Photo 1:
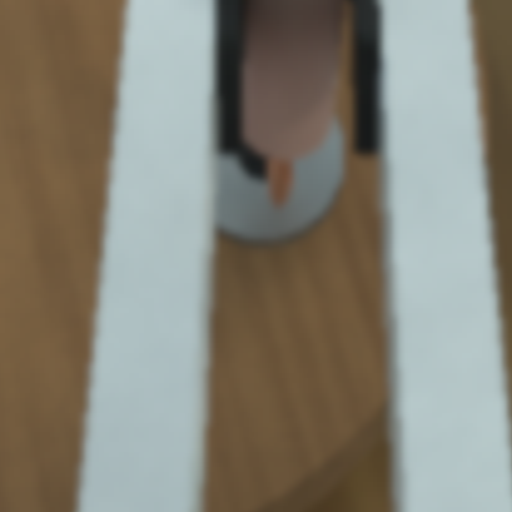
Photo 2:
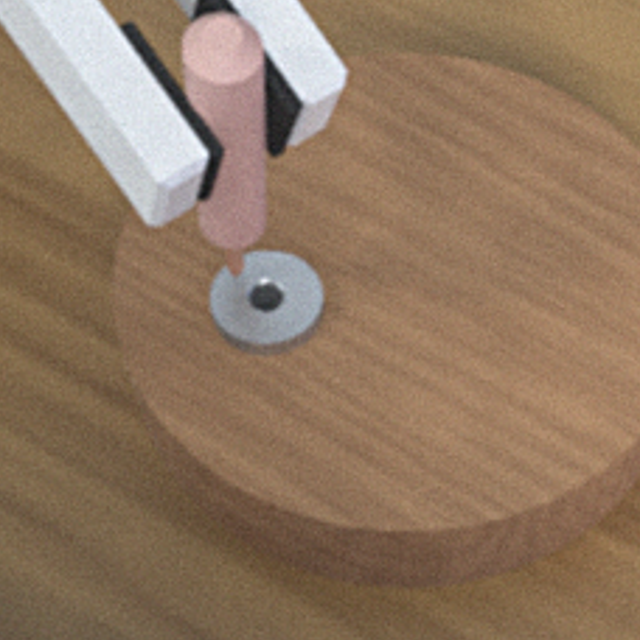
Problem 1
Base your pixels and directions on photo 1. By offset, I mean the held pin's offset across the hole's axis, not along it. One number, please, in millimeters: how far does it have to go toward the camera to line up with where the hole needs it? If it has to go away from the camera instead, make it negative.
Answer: -5 mm

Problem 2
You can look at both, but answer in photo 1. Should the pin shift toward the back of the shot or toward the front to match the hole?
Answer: Toward the back

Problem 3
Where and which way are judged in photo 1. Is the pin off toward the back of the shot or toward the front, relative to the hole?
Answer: Toward the front

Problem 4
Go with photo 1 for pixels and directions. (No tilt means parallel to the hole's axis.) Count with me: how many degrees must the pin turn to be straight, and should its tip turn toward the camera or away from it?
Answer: 11 degrees, away from the camera.

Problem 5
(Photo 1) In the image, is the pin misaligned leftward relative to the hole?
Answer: No

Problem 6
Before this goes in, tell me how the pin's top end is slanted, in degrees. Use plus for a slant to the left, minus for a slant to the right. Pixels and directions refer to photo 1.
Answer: -3°

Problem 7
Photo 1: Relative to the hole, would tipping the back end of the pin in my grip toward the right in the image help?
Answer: No

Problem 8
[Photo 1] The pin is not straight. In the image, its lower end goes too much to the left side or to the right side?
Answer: left
